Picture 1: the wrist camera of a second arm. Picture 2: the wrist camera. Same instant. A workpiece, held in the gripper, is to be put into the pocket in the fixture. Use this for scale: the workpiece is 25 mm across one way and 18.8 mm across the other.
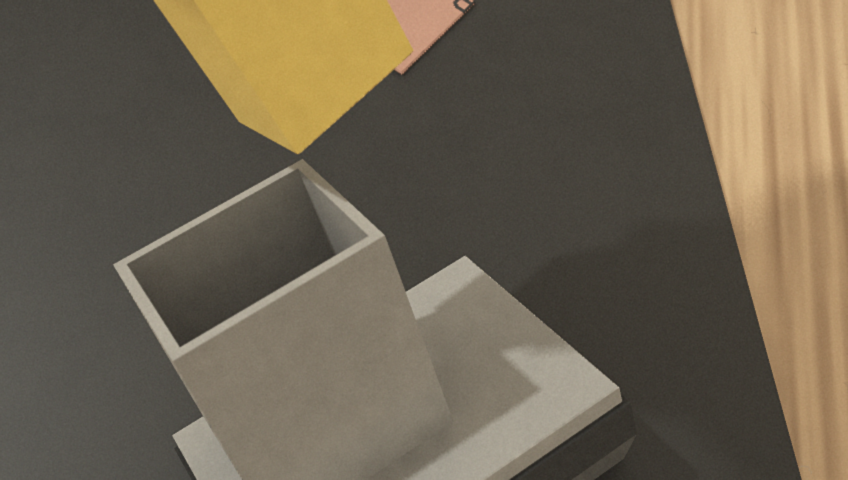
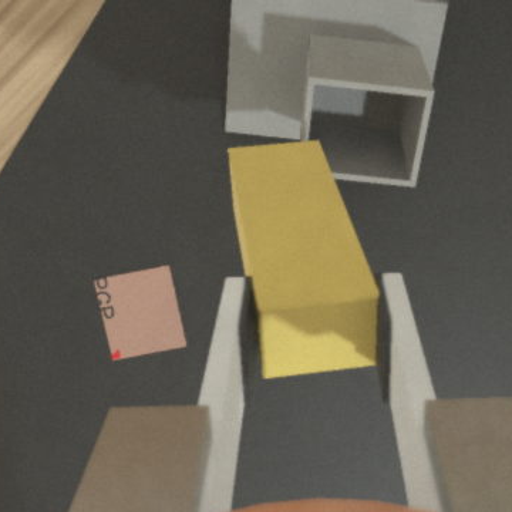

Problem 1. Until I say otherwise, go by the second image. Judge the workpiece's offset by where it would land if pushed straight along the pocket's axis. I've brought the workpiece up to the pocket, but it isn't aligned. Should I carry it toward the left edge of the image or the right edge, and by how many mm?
The right edge, 25 mm
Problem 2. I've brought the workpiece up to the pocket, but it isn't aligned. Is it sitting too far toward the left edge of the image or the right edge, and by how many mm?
The left edge, 25 mm
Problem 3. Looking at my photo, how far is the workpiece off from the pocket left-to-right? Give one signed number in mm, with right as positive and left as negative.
-25 mm
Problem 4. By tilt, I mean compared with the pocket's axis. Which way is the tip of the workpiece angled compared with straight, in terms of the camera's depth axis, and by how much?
Toward the camera, 3°
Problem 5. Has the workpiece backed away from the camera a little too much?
Yes
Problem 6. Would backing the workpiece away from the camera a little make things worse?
Yes
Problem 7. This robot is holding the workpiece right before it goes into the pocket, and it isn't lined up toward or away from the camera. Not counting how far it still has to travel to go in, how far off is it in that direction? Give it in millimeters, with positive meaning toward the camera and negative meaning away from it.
-7 mm
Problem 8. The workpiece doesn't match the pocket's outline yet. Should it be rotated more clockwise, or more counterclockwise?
It should be rotated more clockwise.
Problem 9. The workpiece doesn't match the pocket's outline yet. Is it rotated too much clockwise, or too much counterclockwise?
It's rotated too much counterclockwise.
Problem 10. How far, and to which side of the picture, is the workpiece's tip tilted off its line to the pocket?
10° to the left
